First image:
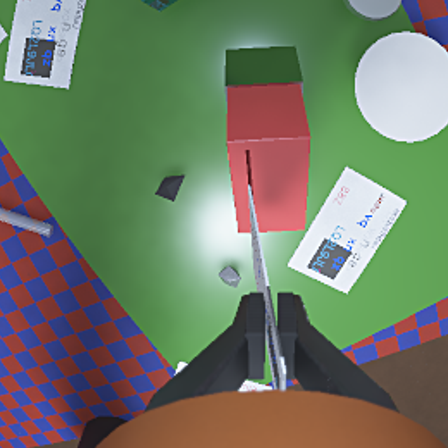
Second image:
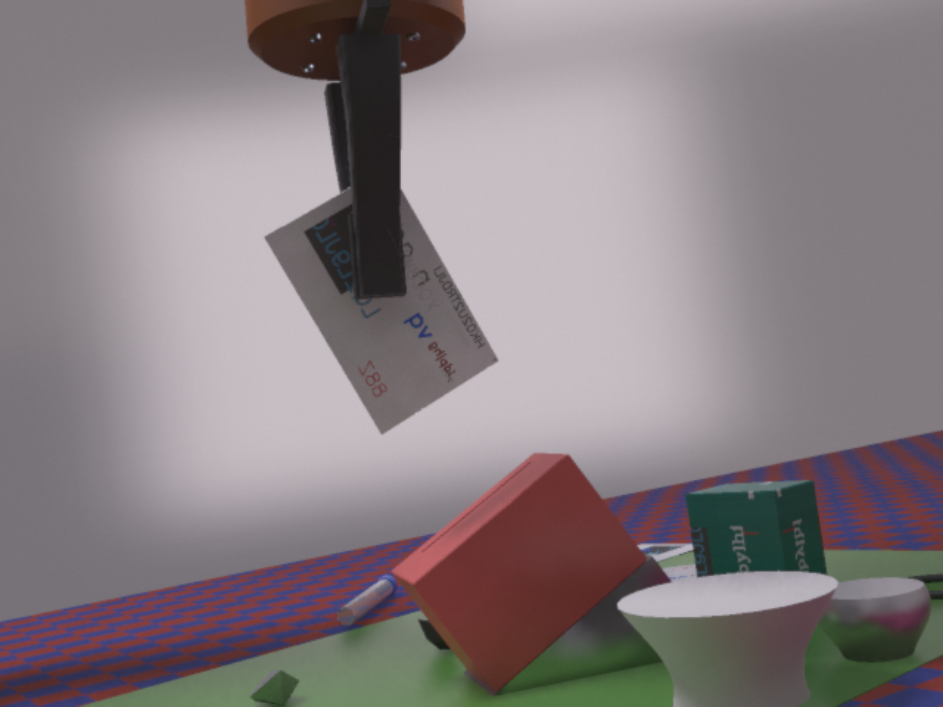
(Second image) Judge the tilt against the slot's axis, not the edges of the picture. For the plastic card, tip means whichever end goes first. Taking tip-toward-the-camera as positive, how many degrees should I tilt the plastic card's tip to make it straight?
4.6 degrees
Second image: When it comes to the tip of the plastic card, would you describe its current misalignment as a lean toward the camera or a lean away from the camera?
Away
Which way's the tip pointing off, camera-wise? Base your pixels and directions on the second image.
Away from the camera.
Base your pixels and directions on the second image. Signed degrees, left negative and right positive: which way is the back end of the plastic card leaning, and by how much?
+6.8°
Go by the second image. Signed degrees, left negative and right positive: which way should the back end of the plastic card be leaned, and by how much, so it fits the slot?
-6.8°
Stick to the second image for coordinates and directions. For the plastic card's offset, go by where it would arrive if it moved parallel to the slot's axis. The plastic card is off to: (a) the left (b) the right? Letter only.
b
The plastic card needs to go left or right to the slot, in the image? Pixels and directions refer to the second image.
Left
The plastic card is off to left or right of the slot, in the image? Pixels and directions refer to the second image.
Right
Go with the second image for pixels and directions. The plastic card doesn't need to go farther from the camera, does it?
No, it doesn't.
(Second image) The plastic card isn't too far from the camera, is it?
Yes, it is.
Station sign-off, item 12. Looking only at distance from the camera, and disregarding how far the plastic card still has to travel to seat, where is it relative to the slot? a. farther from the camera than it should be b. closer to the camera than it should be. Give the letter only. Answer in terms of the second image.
a
